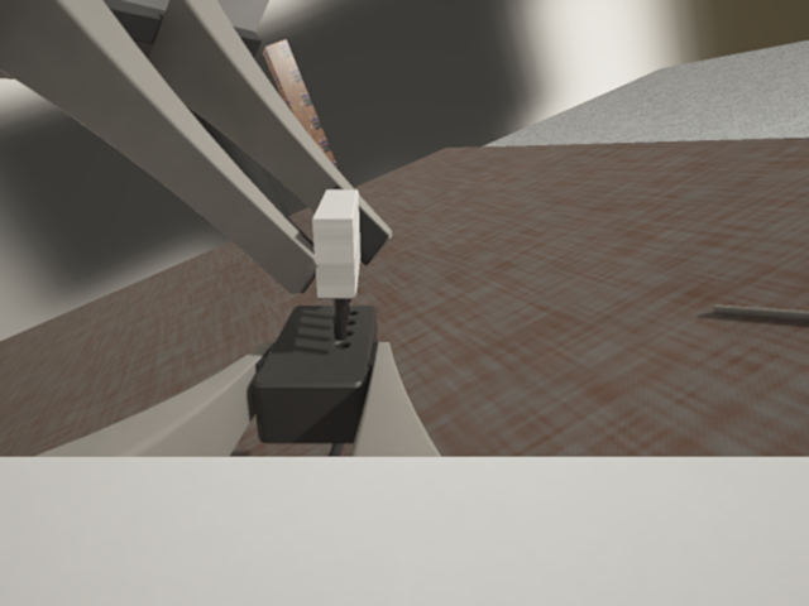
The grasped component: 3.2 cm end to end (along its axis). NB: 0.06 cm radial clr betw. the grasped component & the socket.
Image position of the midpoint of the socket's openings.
(346, 327)
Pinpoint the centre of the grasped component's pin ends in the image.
(343, 318)
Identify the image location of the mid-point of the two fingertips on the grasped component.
(349, 262)
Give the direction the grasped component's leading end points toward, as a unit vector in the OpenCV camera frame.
[0.00, 0.92, 0.39]
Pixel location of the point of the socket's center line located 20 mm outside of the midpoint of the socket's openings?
(343, 261)
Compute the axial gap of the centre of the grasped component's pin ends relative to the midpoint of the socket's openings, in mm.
5.4
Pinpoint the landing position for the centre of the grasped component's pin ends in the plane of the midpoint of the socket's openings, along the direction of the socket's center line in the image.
(344, 336)
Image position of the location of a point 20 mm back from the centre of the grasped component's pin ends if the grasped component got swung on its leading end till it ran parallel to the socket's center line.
(340, 247)
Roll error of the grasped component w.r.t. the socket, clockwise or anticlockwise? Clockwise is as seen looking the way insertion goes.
Anticlockwise
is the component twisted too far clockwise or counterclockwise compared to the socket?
counterclockwise
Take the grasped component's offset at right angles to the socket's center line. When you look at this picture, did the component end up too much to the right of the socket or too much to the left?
left
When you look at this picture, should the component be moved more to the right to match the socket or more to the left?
right
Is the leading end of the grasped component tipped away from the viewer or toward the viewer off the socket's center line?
Away
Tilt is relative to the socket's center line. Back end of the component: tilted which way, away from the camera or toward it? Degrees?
Toward the camera, 3°
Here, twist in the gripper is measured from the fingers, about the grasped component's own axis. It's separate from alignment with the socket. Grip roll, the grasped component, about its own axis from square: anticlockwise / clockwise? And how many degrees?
29° anticlockwise
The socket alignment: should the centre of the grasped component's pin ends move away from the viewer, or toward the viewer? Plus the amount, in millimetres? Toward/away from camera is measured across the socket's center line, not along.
6.3 mm away
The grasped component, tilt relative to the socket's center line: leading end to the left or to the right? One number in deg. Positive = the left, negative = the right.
0
